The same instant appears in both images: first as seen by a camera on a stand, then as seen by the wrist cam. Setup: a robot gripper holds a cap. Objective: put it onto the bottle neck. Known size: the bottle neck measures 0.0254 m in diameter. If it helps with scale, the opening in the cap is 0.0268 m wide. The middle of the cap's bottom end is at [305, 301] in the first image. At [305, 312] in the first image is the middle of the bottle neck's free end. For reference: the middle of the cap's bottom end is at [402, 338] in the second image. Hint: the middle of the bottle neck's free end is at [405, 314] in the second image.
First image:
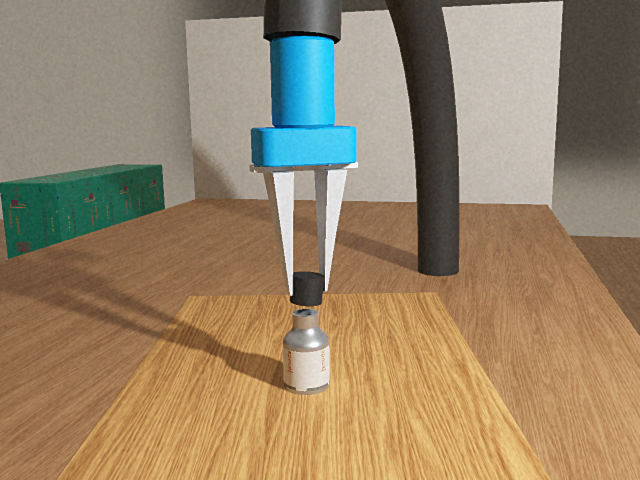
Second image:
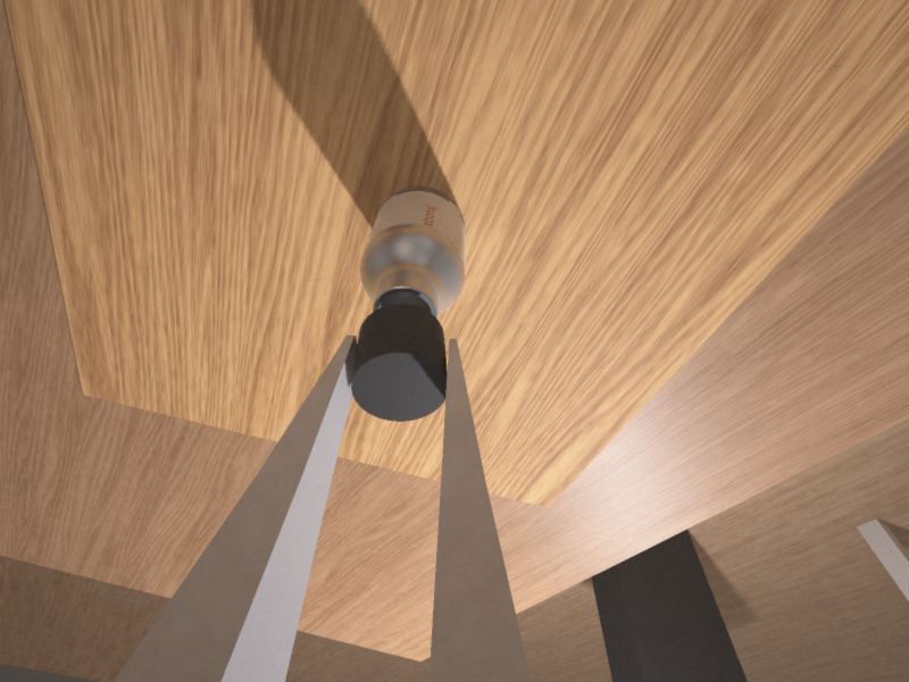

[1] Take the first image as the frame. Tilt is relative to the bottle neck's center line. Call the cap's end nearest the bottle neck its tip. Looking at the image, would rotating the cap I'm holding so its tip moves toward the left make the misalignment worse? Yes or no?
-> Yes
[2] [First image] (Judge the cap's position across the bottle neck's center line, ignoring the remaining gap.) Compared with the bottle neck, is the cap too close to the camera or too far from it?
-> Too close
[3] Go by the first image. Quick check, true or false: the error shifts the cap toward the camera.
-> True
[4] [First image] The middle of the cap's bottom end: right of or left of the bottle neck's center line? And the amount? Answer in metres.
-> 0.0008 m right
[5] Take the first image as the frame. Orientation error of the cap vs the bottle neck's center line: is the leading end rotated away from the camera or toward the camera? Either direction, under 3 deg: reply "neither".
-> neither
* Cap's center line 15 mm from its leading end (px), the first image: [306, 286]
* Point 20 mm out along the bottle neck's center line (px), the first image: [304, 292]
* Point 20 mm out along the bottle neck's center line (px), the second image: [399, 347]
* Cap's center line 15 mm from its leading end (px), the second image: [401, 365]
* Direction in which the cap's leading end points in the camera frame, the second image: [-0.07, -0.63, 0.77]
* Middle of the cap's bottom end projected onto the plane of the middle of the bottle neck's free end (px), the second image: [405, 320]
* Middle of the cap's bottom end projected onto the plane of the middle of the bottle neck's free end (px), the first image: [306, 313]
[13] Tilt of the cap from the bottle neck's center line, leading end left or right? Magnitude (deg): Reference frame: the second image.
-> 5 deg left
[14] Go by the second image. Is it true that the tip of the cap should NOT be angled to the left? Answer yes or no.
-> yes
